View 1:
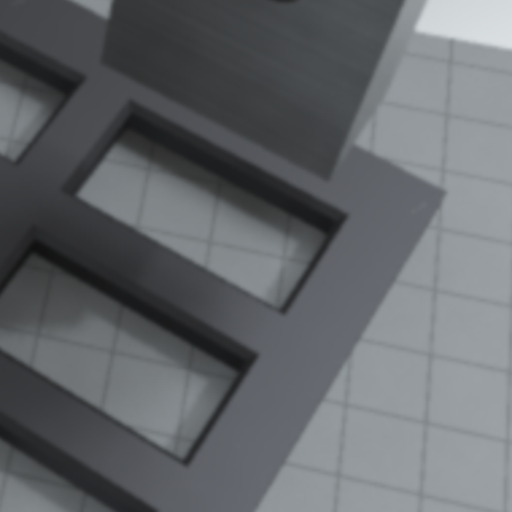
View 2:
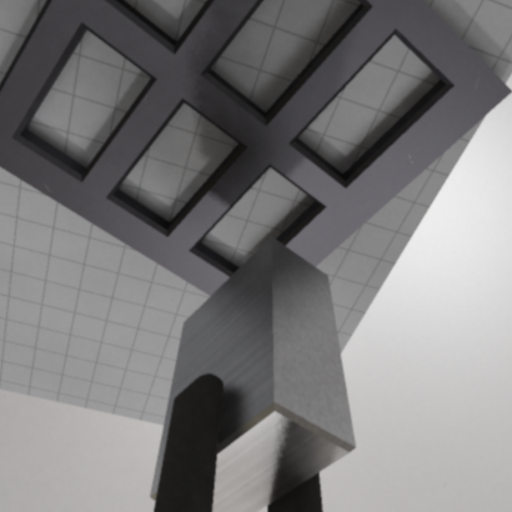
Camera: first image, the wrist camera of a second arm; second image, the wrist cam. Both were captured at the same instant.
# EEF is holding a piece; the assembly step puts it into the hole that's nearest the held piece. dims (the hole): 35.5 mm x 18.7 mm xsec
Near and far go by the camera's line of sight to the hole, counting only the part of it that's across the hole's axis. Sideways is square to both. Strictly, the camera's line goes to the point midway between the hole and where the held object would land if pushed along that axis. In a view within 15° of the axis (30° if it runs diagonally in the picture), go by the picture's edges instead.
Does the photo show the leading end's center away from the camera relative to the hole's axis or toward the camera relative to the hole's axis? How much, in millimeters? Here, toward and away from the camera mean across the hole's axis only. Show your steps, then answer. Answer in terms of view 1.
View 1: leading end at [240, 82], hole at [203, 202]
View 2: leading end at [253, 297], hole at [255, 229]
Let g be the gap along the axis, d the offset away from view 1's camera, and s the offset to the right in view 1
s ≈ 0.0 mm
In view 1 it looks 17.0 mm out along the axis: 0.57 g + 0.82 d = 17.0
In view 2 it looks 0.0 mm across the axis (right is positive): 0.92 d - 0.39 s = 0.0
Solving: g = 29.8 mm, d = 0.0 mm
Answer: 0.0 mm
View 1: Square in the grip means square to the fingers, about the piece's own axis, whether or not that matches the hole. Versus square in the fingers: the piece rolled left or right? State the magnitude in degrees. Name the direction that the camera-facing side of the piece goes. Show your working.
Across its leading end, its midline runs from [136, 29] to [350, 138]
Square in the fingers, that would run from [136, 29] to [350, 138]
So it's rolled about 0°
Answer: 0°
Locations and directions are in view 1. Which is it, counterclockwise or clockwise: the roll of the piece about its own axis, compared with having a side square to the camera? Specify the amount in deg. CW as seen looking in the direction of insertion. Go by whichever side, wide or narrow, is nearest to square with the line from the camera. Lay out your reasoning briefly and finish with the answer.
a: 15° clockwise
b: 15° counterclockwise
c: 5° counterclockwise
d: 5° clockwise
Across its leading end, its midline runs from [136, 29] to [350, 138]
Square to the camera, that would run from [124, 49] to [360, 115]
So it's rolled about 15° clockwise
Answer: a
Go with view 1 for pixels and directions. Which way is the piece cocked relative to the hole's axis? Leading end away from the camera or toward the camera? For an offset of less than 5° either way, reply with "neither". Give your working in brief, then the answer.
If it were straight, the piece would be seen about 39° from end-on
It's seen about 39° from end-on
Its tail end leans 39 - 39 = 0°
Answer: neither
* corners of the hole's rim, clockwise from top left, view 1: [132, 107], [338, 216], [281, 305], [70, 187]
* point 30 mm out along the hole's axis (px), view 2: [253, 298]
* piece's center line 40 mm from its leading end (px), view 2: [248, 449]
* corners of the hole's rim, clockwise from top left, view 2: [270, 169], [320, 207], [242, 281], [194, 250]
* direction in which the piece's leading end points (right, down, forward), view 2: [0.02, -0.53, 0.85]
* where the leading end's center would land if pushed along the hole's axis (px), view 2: [255, 229]
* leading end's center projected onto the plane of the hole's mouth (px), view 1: [203, 202]
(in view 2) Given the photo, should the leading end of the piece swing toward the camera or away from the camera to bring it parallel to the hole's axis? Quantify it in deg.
0°
